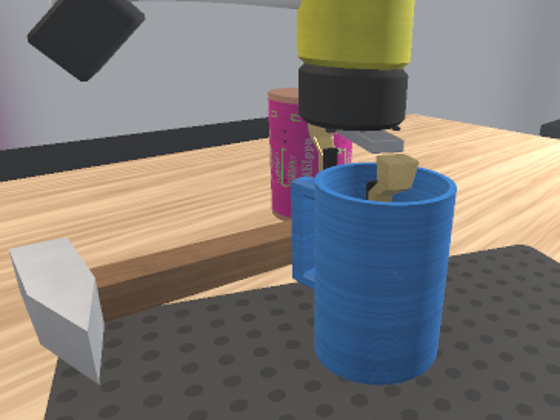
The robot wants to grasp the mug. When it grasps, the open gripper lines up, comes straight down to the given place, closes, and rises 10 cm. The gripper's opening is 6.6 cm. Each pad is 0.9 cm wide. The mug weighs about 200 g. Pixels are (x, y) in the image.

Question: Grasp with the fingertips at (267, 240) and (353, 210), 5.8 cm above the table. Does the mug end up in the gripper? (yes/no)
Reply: yes
